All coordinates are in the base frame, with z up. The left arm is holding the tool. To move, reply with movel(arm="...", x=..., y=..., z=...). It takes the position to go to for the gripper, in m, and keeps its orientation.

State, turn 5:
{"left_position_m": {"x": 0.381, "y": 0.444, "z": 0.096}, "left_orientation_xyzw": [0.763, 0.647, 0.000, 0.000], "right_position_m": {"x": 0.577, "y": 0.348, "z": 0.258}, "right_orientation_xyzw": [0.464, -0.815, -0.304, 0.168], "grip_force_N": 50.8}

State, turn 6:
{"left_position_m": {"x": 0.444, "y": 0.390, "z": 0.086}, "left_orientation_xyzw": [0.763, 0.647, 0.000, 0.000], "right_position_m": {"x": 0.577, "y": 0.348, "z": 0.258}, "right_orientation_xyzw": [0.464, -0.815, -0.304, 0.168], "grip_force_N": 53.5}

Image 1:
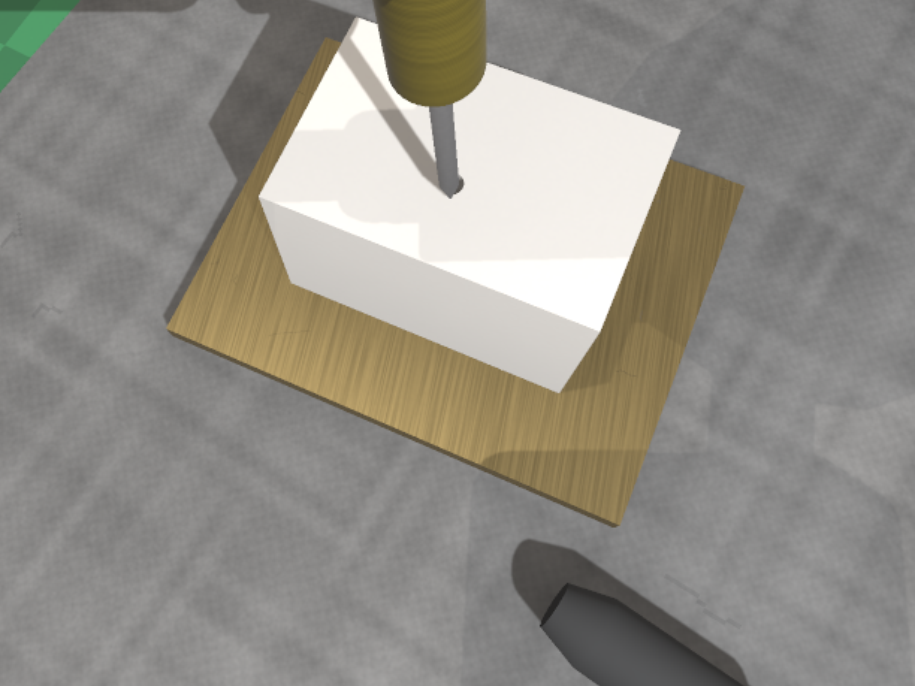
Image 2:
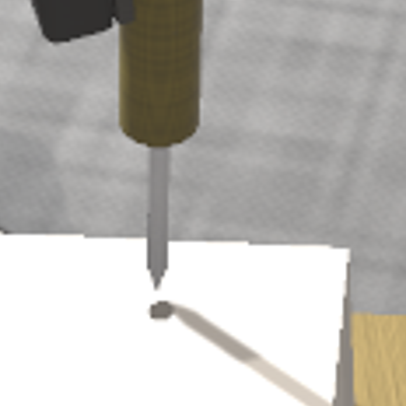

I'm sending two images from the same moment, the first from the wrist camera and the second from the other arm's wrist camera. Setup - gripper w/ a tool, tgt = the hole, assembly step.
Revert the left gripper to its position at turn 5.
movel(arm="left", x=0.381, y=0.444, z=0.096)
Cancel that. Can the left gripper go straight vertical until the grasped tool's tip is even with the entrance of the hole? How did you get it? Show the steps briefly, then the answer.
Now at {"x": 0.444, "y": 0.390, "z": 0.086}
Move by {"x": 0.000, "y": 0.000, "z": -0.001}
x: 0.444 + 0.000 = 0.444
y: 0.390 + 0.000 = 0.390
z: 0.086 - 0.001 = 0.085
Final answer: movel(arm="left", x=0.444, y=0.390, z=0.085)
